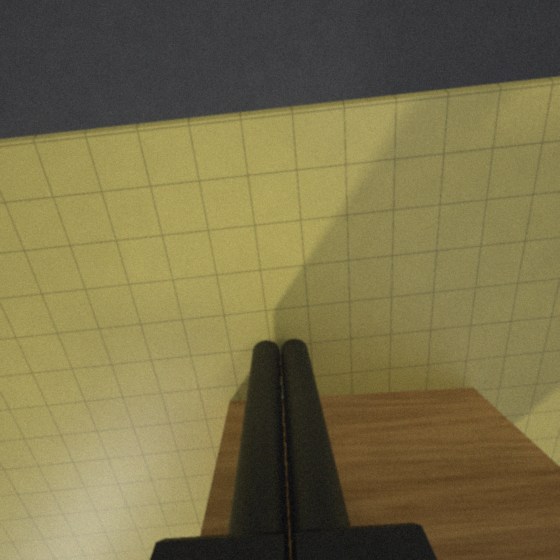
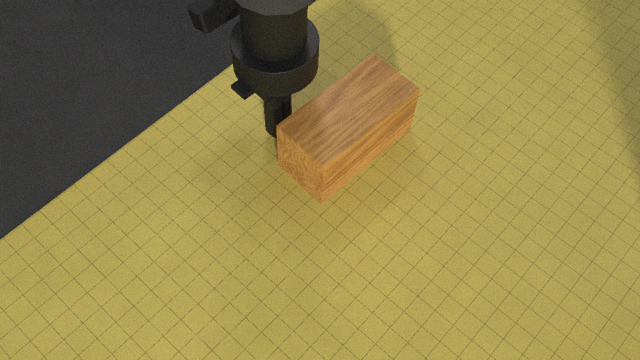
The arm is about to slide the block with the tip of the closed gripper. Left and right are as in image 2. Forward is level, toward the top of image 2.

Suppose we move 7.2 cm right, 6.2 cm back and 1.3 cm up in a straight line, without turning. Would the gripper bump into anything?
Yes
